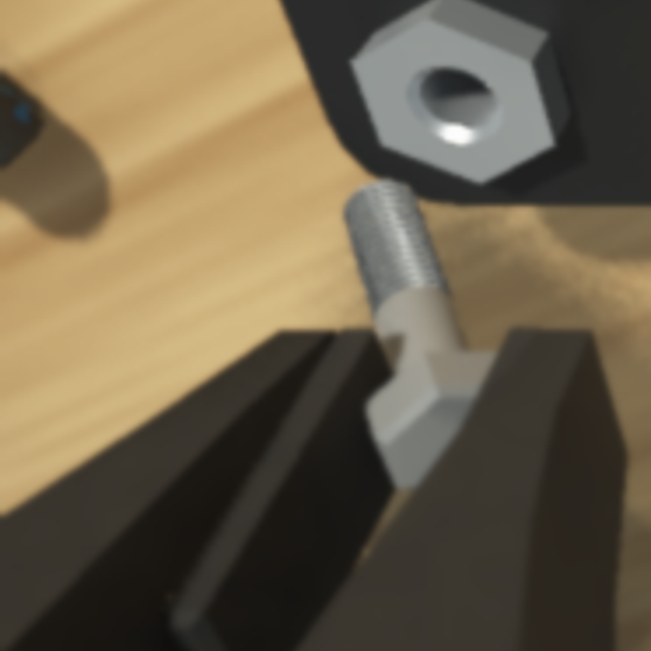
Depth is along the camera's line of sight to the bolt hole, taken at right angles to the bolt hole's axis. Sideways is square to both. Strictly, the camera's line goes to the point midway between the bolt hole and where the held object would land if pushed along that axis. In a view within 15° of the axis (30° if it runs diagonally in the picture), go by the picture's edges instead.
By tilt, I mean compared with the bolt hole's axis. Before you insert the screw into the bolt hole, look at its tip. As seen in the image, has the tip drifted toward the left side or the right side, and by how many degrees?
The left side, 25.7 degrees

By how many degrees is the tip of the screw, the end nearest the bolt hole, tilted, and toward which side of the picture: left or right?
25.7° to the left

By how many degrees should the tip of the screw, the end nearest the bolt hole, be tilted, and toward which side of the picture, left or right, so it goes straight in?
25.7° to the right
